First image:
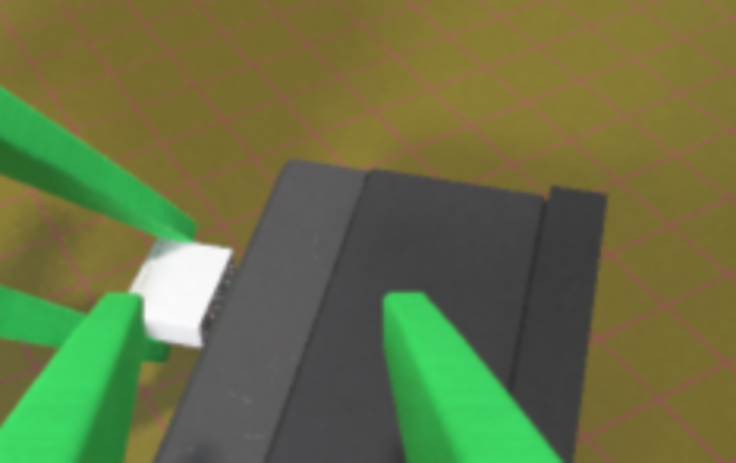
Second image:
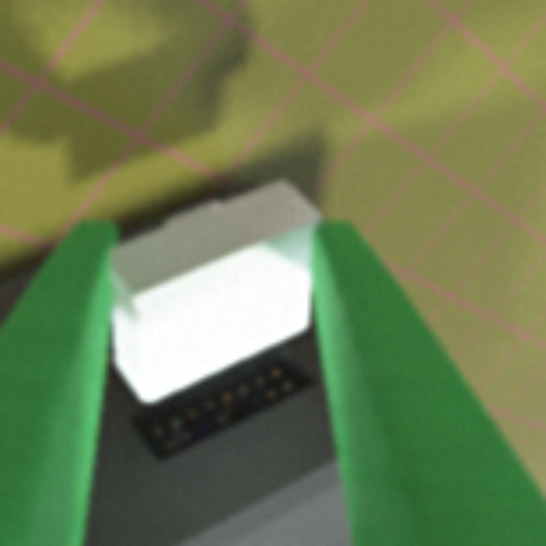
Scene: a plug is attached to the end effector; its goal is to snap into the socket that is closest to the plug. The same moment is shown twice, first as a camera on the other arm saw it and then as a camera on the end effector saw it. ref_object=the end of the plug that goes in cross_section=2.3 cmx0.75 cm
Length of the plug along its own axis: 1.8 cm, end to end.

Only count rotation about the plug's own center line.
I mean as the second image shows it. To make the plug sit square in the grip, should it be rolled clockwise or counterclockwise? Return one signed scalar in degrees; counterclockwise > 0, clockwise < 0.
-32

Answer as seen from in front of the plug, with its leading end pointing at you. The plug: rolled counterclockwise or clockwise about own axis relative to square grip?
clockwise

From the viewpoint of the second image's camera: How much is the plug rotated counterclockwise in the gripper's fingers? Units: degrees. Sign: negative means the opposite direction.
+32

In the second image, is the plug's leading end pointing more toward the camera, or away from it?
away

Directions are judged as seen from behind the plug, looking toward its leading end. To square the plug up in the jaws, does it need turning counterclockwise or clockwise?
clockwise
